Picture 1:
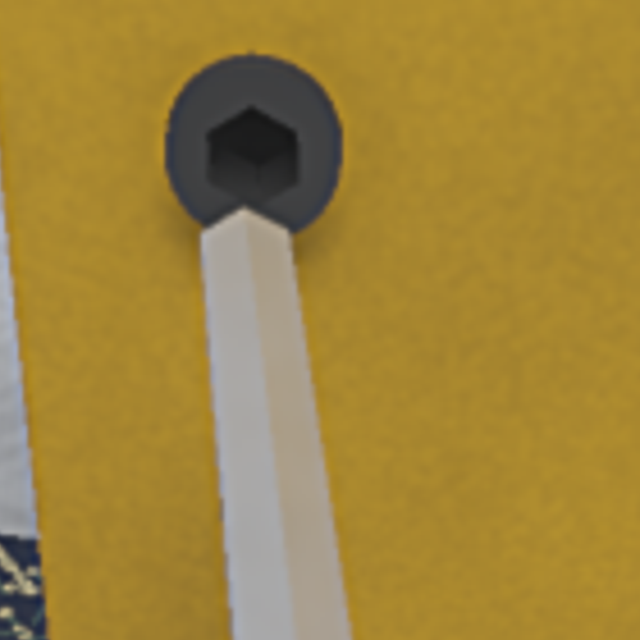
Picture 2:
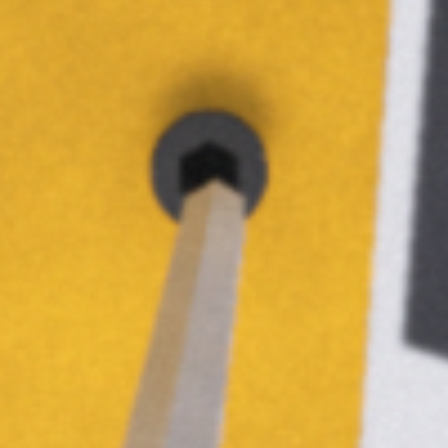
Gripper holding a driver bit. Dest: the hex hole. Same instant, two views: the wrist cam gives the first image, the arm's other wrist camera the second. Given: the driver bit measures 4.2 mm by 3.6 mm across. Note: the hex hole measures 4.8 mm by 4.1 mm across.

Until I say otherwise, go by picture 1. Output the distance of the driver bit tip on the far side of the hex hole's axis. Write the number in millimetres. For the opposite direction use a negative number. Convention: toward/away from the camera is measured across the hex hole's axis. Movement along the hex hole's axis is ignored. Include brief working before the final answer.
Picture 1: tip at [245, 253], hex hole at [253, 158]
Picture 2: tip at [215, 213], hex hole at [209, 174]
Let g be the gap along the axis, d the offset away from picture 1's camera, and s the offset to the right in picture 1
s ≈ 0.1 mm
In picture 1 it looks 3.8 mm out along the axis: 0.36 g + 0.93 d = 3.8
In picture 2 it looks 2.4 mm out along the axis: 0.25 g - 0.92 d - 0.3 s = 2.4
Solving: g = 10.2 mm, d = 0.1 mm
Answer: 0.1

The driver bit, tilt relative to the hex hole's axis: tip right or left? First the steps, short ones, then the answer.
Tip at [245, 253]
20 mm back along its center line: [273, 499]
If it were straight, that would be at [221, 489]
The difference has a component of 53.1 px right
At about 28.52 px/mm, that's 53.1 / 28.52 = 1.9 mm
Its back end leans asin(1.9 / 20) = 5° that way, so its tip points left
Answer: left

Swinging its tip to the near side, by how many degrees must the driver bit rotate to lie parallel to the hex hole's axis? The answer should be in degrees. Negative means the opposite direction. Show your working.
If it were straight, the driver bit would be seen about 24° from end-on
It's seen about 25° from end-on
Its back end leans 25 - 24 = 1° to the far side, so its tip points to the near side
Answer: -1
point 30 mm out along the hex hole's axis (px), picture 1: [220, 483]
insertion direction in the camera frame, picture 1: [0.00, -0.64, 0.77]
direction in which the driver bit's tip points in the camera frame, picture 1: [-0.09, -0.65, 0.75]
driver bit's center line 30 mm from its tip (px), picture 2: [185, 378]
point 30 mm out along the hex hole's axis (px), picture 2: [234, 321]
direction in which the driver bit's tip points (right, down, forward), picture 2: [0.09, -0.43, 0.90]
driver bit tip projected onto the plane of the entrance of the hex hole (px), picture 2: [208, 173]
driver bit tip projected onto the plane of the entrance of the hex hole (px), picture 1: [254, 160]
